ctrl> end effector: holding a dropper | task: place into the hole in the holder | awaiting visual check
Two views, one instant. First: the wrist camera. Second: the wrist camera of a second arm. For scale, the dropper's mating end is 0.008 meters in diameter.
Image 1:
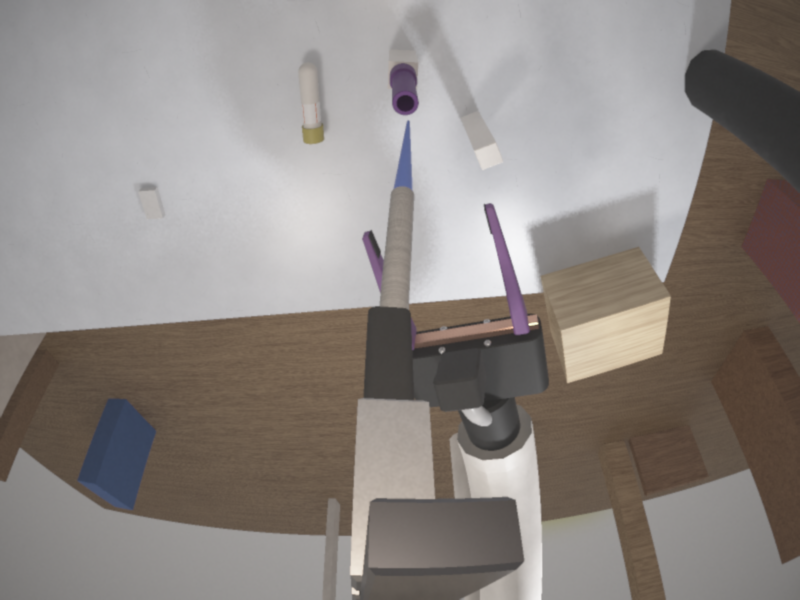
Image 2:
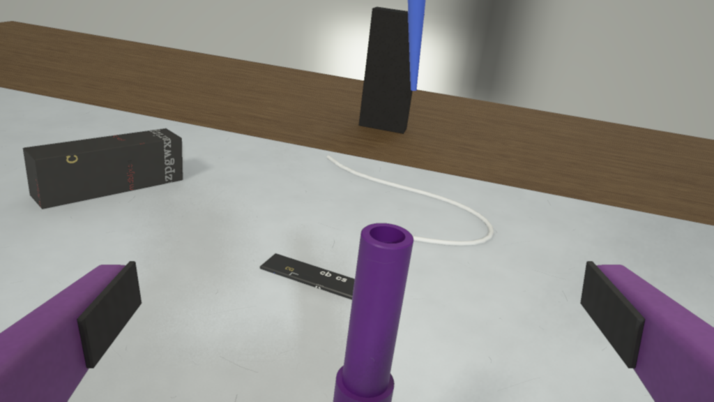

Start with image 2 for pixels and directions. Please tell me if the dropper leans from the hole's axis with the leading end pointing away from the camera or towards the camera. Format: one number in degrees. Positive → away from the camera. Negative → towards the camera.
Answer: 11.5
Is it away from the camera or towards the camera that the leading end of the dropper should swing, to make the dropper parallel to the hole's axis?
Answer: Towards
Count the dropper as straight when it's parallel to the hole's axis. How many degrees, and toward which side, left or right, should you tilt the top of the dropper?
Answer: 6.6 degrees, right
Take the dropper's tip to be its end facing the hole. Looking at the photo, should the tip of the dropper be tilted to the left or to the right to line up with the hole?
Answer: To the left.
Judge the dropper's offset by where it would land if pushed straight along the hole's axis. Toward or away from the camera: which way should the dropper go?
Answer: Toward the camera
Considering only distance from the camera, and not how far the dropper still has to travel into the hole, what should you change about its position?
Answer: Move it closer to the camera
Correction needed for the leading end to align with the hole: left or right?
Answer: Left
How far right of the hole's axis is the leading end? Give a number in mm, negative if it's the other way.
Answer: 1.1
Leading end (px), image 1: (408,121)
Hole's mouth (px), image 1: (405,103)
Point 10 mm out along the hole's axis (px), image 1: (405,108)
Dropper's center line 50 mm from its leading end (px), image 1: (403,187)
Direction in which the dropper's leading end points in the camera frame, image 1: [0.06, -0.83, 0.56]
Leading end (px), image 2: (413,89)
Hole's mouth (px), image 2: (387,234)
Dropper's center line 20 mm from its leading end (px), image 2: (416,12)
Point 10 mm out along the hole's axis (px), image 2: (392,203)
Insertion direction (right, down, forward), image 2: [-0.11, 0.90, 0.42]
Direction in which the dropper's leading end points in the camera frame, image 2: [0.03, 0.81, 0.58]
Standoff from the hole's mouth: 42.1 mm
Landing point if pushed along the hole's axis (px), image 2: (391,230)
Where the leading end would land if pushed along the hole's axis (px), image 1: (406,98)
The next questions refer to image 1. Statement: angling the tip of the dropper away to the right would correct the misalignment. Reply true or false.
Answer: false
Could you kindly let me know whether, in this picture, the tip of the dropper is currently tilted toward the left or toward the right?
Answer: The tip is tilted toward the right.
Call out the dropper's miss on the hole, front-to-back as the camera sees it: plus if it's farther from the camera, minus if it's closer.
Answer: -3.2 mm
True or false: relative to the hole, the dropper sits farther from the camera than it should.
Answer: False
